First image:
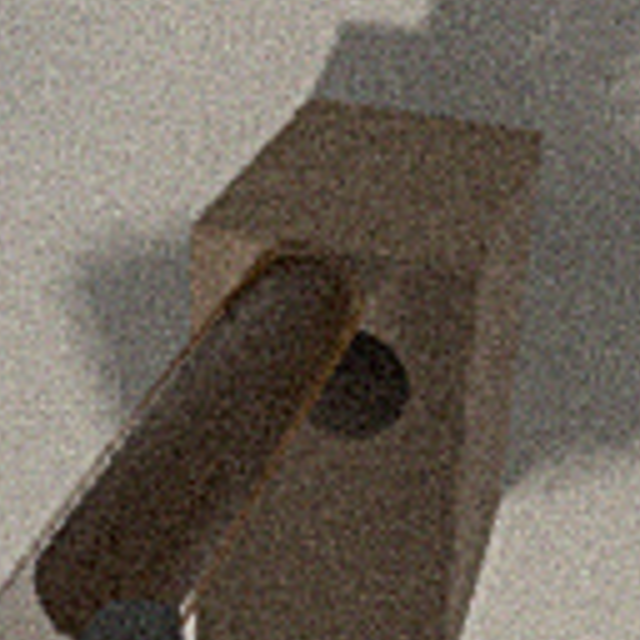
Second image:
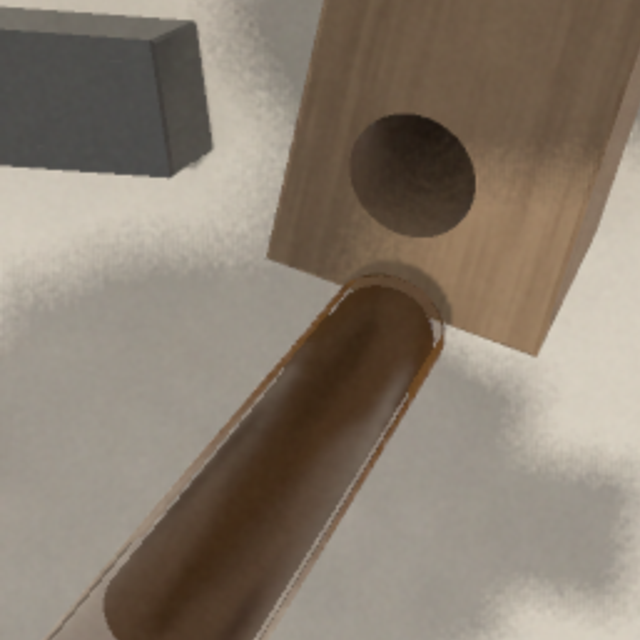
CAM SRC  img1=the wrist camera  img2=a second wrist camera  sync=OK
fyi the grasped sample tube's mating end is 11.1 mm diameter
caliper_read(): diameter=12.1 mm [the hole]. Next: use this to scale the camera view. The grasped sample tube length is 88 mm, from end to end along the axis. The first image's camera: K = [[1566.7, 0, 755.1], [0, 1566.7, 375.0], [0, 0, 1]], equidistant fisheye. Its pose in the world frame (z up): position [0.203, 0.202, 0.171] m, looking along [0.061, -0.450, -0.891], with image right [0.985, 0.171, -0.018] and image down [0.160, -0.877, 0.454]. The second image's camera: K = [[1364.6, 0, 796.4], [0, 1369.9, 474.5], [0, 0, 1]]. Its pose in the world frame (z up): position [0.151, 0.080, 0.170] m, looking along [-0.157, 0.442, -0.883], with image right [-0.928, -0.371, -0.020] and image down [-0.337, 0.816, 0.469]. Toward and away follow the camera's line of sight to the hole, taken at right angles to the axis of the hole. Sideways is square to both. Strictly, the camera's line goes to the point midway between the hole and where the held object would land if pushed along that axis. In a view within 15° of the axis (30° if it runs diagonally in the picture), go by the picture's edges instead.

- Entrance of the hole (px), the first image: [348, 384]
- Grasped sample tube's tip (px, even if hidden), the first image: [306, 294]
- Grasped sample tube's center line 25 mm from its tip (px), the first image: [216, 423]
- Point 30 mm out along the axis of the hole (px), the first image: [258, 557]
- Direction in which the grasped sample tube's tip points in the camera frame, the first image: [0.02, -0.43, 0.90]
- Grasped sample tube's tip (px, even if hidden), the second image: [389, 324]
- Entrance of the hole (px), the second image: [412, 177]
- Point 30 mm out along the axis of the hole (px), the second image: [307, 285]
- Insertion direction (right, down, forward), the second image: [0.02, -0.47, 0.88]
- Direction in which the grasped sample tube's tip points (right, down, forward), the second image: [0.02, -0.49, 0.87]
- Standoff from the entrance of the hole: 7 mm
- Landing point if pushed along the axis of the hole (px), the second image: [409, 298]
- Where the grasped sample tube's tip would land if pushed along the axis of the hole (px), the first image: [327, 263]

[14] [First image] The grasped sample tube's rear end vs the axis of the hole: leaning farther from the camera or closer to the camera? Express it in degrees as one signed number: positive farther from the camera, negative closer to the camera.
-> -1

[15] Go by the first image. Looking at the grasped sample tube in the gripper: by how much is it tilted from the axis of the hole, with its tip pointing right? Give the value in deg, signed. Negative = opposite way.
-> 1

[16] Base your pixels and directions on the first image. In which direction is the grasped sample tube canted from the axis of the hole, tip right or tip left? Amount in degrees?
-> 1° right

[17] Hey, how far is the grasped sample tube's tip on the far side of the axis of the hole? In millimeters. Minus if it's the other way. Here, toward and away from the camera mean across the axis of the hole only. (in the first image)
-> -10
